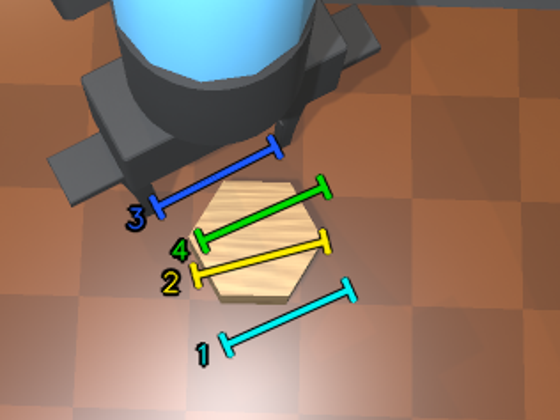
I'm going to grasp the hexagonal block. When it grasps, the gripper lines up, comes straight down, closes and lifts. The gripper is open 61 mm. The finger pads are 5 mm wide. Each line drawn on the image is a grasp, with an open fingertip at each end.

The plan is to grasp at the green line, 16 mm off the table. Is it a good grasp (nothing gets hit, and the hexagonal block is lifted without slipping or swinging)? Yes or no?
No
